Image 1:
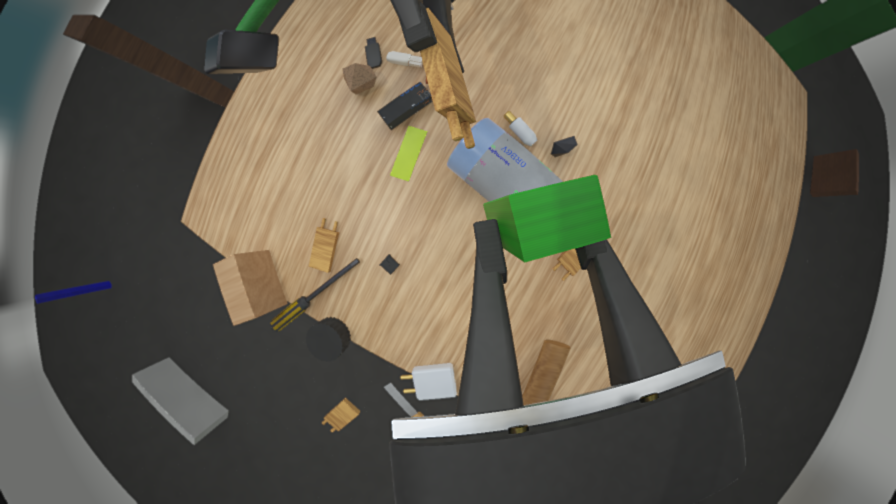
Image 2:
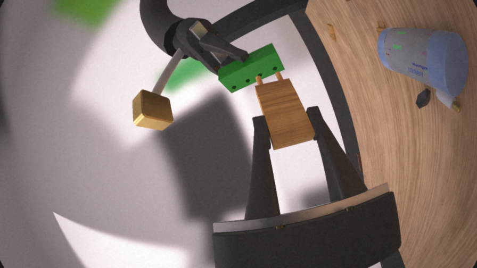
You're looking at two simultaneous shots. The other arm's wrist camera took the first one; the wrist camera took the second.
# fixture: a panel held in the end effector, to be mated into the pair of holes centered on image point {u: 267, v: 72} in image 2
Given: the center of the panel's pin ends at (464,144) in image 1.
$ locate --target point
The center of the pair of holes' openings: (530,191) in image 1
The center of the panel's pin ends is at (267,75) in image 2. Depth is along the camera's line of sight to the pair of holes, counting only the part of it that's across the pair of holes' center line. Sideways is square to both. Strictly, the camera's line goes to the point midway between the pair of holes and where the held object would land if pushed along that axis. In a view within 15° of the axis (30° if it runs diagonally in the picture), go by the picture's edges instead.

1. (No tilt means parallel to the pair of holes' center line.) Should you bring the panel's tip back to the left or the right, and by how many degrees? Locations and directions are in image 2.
The right, 4°
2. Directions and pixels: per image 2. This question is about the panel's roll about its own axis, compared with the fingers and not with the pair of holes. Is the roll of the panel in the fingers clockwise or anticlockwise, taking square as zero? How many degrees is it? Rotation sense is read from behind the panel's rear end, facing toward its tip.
0°
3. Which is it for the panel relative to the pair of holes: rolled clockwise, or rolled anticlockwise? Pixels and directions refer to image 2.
Clockwise
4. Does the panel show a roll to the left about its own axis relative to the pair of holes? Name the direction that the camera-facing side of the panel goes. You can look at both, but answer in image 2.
No
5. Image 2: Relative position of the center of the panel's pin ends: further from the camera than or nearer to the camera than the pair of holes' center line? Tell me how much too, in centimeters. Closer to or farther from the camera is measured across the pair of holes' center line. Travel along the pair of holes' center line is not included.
Nearer, 2.0 cm
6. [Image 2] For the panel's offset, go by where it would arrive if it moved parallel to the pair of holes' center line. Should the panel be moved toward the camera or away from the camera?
away from the camera
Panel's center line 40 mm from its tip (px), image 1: (441,59)
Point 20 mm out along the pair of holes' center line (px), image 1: (516,141)
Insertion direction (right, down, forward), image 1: [0.26, 0.96, 0.11]
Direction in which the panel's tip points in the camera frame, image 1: [0.23, 0.97, 0.05]
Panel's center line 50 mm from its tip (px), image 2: (289,128)
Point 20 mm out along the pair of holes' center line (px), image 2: (272,86)
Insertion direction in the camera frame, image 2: [-0.11, -0.88, 0.47]
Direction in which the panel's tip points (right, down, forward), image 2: [-0.18, -0.86, 0.47]
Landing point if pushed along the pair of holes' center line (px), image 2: (261,57)
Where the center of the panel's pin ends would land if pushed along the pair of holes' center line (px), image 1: (481,203)
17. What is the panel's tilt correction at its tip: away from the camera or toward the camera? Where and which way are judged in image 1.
The tip needs 4° away from the camera.
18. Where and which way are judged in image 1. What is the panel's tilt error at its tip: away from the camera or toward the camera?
The tip is off by 4° toward the camera.
